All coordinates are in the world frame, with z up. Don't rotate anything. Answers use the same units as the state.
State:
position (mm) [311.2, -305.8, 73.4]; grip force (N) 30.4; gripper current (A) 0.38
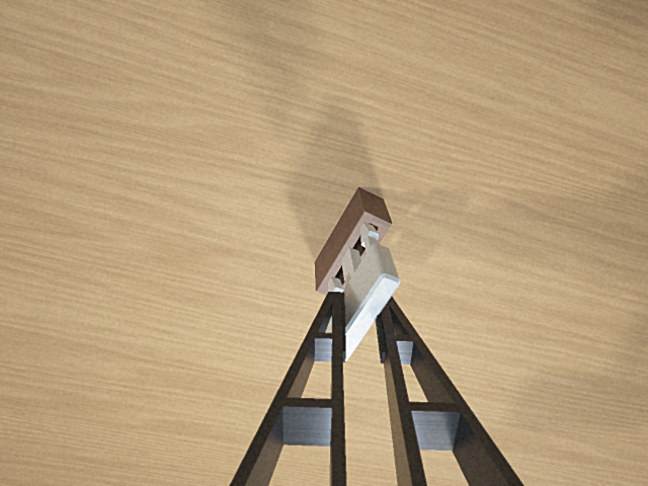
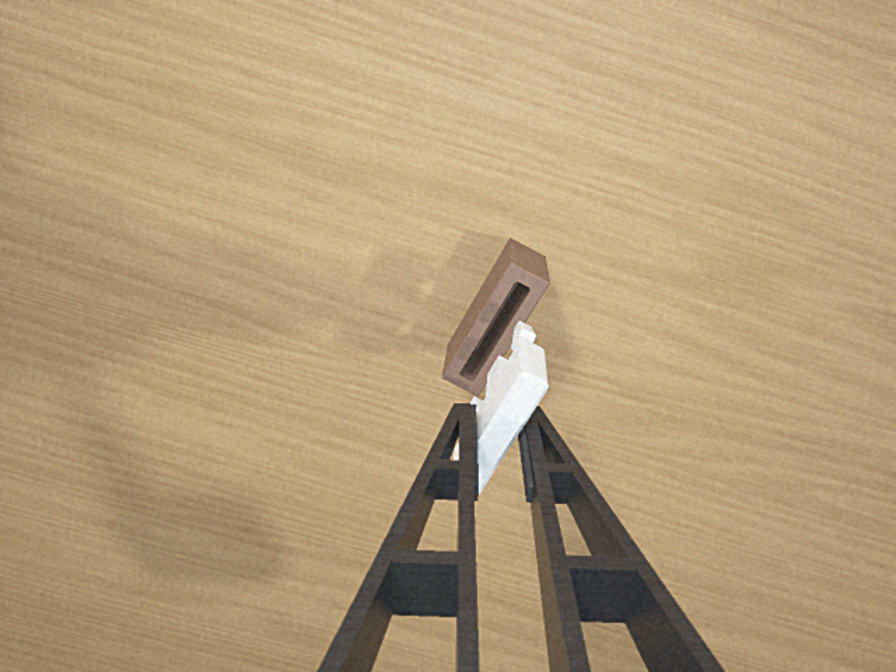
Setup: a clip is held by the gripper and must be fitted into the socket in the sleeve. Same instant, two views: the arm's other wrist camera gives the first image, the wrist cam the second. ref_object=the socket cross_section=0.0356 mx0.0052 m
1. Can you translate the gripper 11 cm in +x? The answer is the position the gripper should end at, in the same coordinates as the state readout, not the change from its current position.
[421.2, -305.8, 73.4]
